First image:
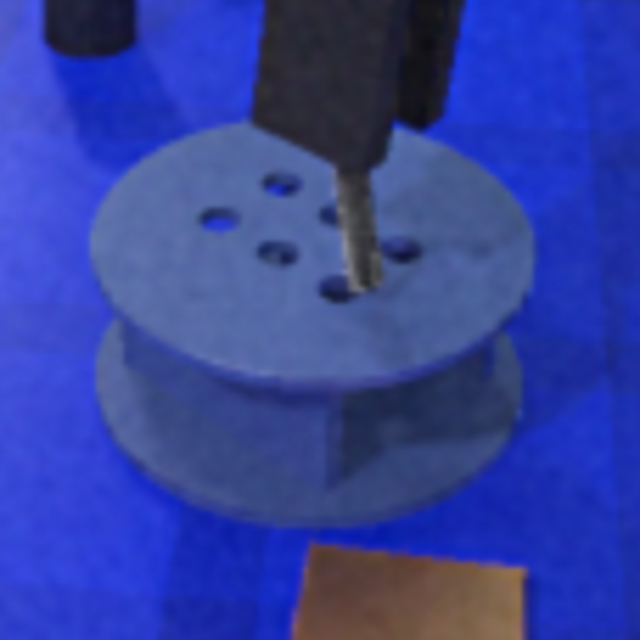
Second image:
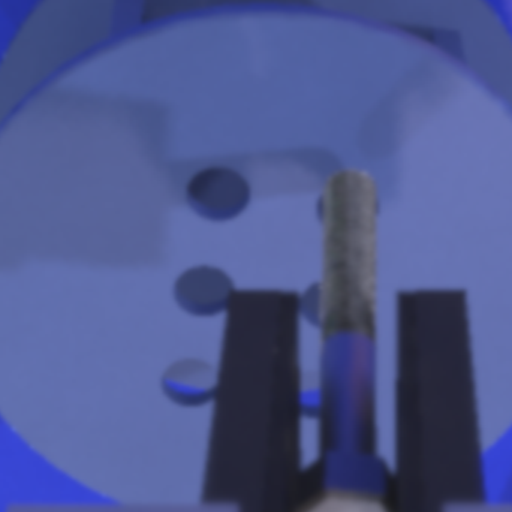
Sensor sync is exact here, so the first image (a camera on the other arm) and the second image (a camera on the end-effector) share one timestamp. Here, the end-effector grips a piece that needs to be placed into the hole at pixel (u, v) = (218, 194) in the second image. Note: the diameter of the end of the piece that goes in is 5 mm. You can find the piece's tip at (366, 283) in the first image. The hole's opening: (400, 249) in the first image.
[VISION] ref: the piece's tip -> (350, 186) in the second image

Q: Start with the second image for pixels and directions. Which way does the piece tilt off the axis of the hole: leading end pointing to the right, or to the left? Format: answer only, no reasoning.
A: Right

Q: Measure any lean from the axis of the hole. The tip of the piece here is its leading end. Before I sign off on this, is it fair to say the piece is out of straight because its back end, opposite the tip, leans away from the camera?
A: Yes

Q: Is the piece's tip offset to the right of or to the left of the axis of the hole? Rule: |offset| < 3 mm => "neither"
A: Right

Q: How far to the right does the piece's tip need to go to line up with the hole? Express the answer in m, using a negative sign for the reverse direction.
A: -0.0125

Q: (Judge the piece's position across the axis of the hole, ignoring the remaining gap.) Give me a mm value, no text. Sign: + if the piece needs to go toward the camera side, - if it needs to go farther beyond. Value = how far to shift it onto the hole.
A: -2.2
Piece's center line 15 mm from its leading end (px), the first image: (352, 180)
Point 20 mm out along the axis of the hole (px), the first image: (408, 127)
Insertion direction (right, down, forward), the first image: [-0.01, 0.84, 0.54]
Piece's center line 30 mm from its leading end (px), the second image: (347, 444)
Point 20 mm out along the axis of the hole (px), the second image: (213, 317)
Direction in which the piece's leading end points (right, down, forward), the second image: [0.00, -0.67, 0.74]
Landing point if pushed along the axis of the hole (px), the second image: (348, 171)
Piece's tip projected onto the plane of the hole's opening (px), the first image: (365, 300)

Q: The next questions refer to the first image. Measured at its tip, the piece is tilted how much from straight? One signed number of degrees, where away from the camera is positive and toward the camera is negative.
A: -9.1°

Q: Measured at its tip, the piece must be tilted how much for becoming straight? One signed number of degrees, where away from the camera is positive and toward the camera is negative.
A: +9.1°
